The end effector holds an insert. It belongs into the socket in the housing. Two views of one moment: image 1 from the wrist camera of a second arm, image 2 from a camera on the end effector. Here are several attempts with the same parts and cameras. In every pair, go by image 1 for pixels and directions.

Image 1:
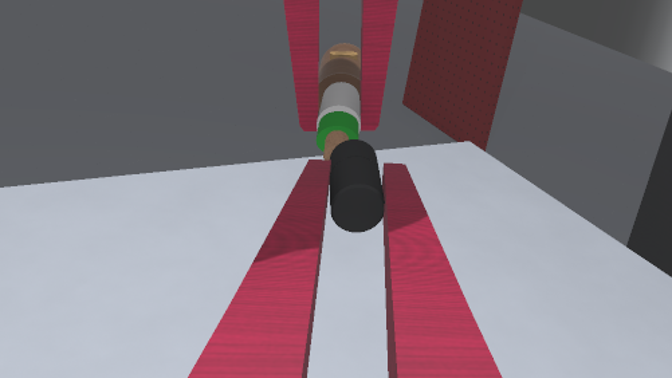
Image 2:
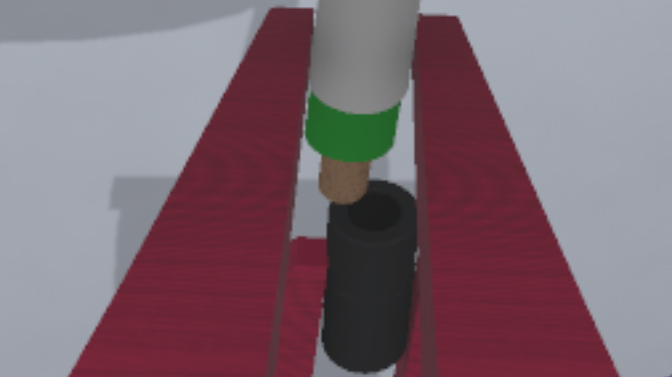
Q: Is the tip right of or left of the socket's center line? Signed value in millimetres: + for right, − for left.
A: -4.3

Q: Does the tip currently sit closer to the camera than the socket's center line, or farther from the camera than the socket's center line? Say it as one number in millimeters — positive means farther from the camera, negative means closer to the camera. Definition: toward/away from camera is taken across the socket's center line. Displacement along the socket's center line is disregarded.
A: 0.2

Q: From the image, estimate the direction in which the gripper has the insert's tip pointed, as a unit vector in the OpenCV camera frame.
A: [0.09, 0.35, -0.93]

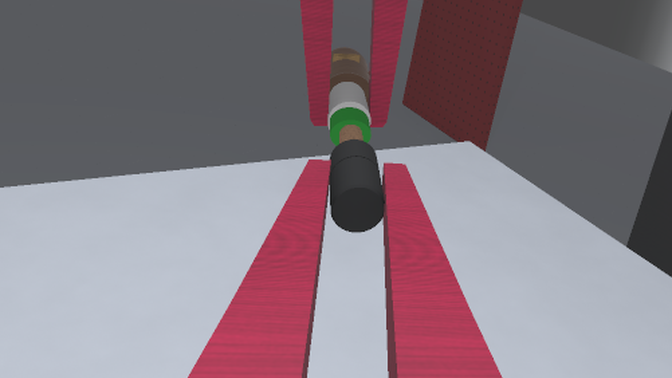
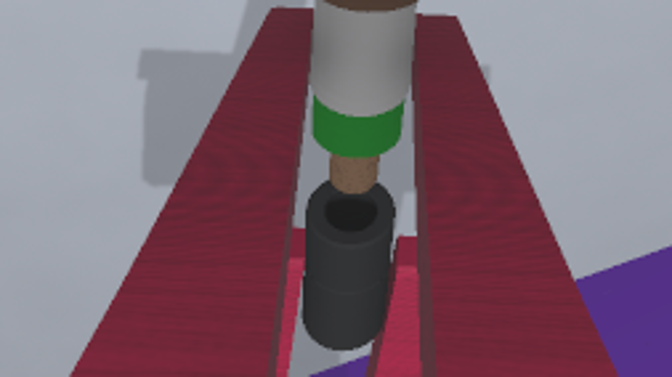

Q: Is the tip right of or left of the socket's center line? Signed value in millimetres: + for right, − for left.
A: 0.0

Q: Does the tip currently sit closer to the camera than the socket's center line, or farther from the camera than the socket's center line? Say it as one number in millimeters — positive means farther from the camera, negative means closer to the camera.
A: 0.0

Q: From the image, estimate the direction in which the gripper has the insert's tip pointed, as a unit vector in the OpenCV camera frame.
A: [0.15, 0.31, -0.94]

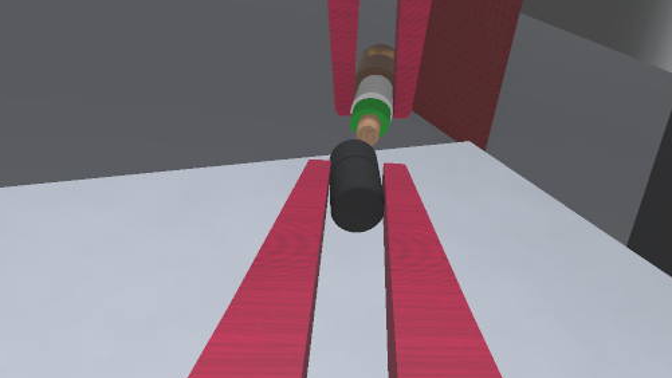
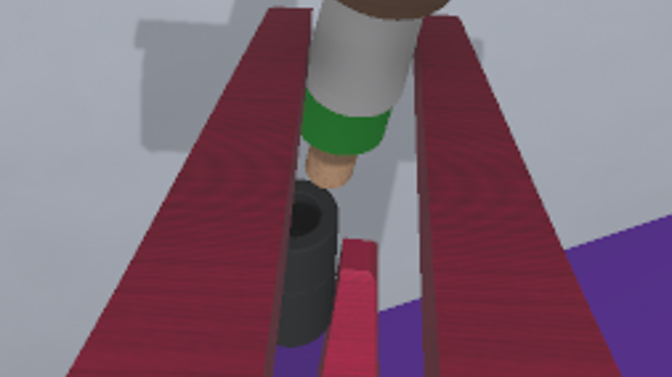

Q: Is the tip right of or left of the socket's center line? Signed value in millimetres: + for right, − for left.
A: 4.4

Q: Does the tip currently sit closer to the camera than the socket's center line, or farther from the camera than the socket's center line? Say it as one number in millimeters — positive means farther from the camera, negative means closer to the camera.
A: -0.6

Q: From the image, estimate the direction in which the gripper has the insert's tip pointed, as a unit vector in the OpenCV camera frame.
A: [0.01, 0.29, -0.96]

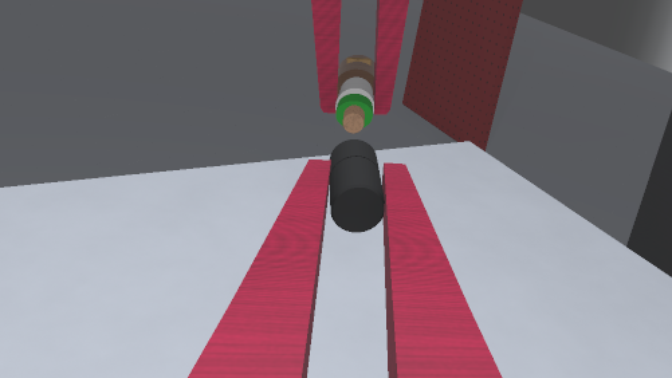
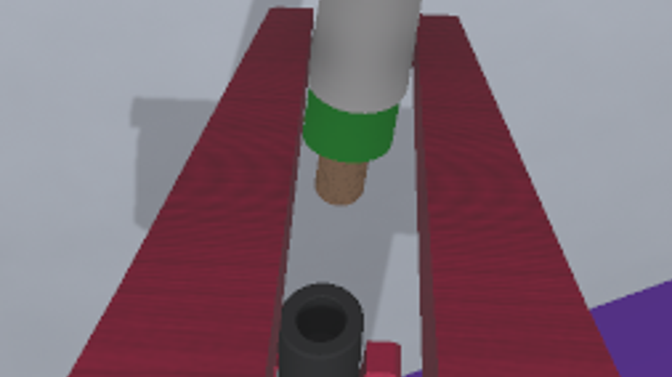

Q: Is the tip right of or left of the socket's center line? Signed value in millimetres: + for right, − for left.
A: 1.1

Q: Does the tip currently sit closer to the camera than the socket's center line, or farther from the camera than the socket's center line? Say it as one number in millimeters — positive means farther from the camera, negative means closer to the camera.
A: 1.2

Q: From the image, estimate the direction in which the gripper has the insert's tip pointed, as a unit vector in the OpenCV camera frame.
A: [0.08, 0.20, -0.98]

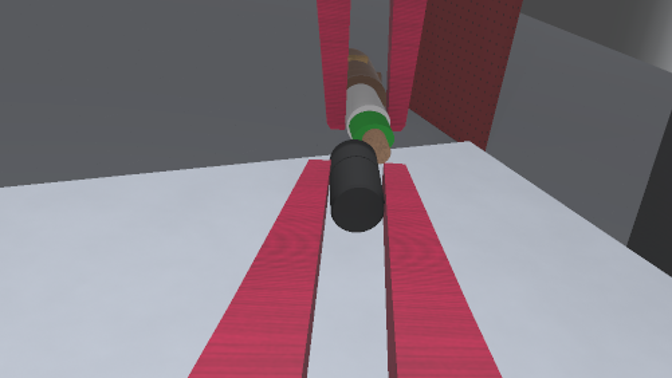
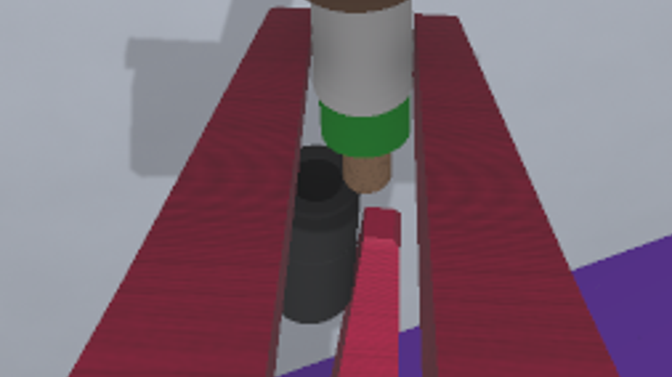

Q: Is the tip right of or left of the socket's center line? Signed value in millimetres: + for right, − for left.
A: 6.6

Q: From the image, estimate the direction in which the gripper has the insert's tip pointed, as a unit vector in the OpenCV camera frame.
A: [0.23, 0.31, -0.92]
